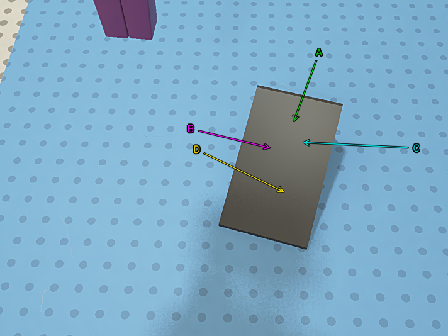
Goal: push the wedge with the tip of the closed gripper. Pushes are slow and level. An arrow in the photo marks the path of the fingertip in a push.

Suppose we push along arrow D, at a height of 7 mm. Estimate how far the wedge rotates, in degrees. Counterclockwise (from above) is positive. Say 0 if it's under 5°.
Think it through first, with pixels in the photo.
The push goes from (204, 153) to (283, 191).
In the photo, it goes mostly right.
The center of mass is at (284, 153).
The push's line passes below the center of mass.
Pushing right, below the center of mass, turns it counterclockwise.
Answer: 44
